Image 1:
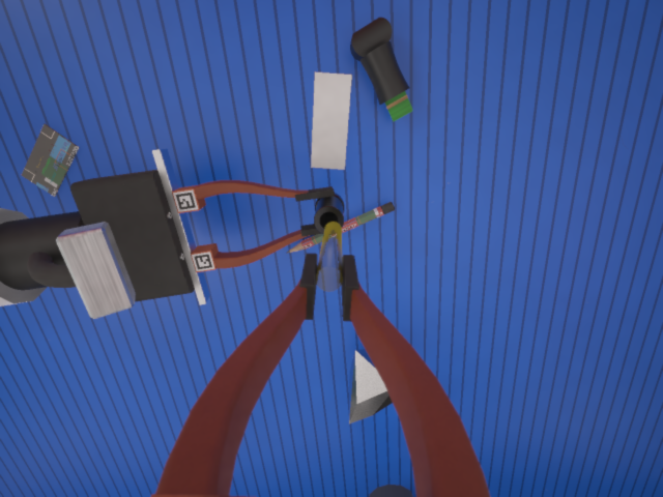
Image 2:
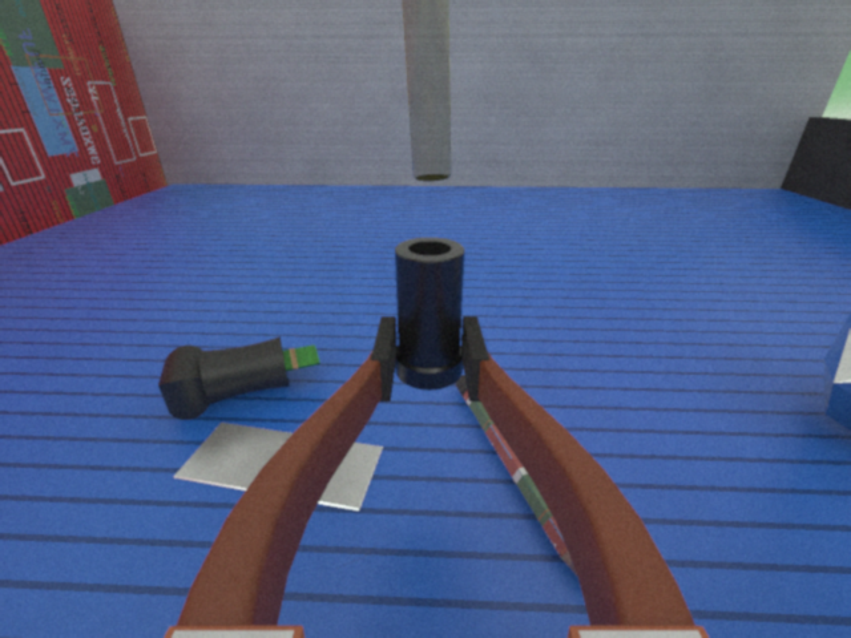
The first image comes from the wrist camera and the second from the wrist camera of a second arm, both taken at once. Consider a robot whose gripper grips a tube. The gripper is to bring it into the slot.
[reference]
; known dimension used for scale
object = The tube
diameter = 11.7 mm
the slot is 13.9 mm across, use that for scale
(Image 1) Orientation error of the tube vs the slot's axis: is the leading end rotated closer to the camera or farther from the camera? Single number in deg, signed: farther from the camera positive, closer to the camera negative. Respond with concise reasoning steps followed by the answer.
Leading end at (333, 229)
50 mm back along its center line: (331, 253)
If it were straight, that would be at (332, 257)
The difference has a component of 4.1 px closer to the camera
At about 1.76 px/mm, that's 4.1 / 1.76 = 2.3 mm
Its rear end leans asin(2.3 / 50) = 3° that way, so its leading end points farther from the camera
=> 3
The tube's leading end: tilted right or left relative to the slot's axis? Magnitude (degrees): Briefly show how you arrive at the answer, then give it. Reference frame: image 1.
Leading end at (333, 229)
50 mm back along its center line: (331, 253)
If it were straight, that would be at (332, 257)
The difference has a component of 1.6 px left
At about 1.89 px/mm, that's 1.6 / 1.89 = 0.8 mm
Its rear end leans asin(0.8 / 50) = 1° that way, so its leading end points right
=> Right, 1 degree
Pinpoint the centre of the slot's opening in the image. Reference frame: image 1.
(328, 220)
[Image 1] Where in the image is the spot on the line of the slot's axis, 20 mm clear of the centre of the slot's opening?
(328, 228)
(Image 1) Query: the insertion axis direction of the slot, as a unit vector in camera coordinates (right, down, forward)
[0.01, -0.35, 0.94]
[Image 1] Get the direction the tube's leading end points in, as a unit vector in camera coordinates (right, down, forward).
[0.03, -0.31, 0.95]
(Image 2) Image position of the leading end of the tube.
(432, 177)
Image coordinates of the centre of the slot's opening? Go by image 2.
(429, 248)
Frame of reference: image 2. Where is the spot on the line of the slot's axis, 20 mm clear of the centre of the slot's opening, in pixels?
(430, 183)
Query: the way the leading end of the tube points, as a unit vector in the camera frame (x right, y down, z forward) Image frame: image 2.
[0.05, 0.86, 0.50]
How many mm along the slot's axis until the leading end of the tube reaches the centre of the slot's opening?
21.1 mm
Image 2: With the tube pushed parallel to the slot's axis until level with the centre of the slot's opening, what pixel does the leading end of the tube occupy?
(431, 244)
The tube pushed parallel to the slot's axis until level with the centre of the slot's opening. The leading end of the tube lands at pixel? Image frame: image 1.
(333, 221)
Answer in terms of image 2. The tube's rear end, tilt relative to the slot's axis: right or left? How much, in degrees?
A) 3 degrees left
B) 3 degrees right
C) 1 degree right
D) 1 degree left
A
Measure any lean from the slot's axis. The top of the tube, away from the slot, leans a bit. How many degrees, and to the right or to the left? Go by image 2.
3° to the left
